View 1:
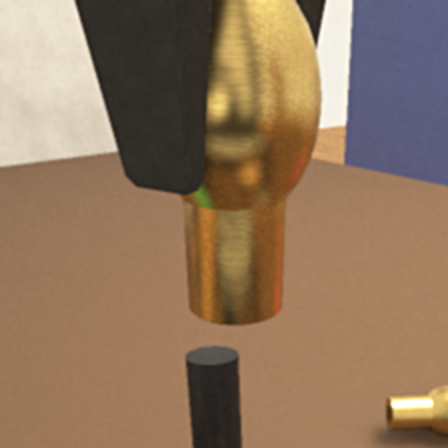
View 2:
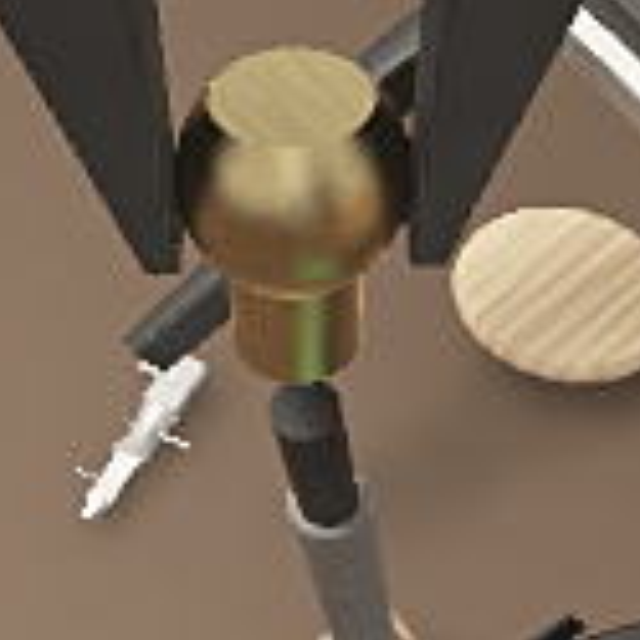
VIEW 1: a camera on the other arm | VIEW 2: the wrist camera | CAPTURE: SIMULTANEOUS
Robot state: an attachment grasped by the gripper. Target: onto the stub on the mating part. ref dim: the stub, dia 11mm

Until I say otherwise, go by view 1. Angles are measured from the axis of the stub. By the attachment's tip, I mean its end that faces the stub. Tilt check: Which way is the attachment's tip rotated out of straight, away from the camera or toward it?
The tip is rotated 8° away from the camera.

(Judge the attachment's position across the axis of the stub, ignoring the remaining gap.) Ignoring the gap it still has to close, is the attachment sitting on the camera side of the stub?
Yes

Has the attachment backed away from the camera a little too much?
No

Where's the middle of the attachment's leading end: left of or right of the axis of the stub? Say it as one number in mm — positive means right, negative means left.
5.2
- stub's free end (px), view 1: (211, 355)
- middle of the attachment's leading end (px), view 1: (235, 305)
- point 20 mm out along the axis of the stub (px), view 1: (206, 256)
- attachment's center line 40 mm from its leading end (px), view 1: (232, 65)
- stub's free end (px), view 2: (304, 408)
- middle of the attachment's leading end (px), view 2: (297, 336)
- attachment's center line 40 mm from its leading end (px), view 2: (292, 146)
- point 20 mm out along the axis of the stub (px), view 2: (287, 343)
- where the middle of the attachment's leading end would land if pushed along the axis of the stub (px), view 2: (306, 372)
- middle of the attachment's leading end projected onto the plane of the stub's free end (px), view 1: (238, 360)

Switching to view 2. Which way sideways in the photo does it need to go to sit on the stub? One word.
left

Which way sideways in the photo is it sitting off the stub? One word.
right

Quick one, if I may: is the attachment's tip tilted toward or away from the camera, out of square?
Toward

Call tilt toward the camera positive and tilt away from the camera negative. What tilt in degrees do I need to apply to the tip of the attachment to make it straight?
-4°
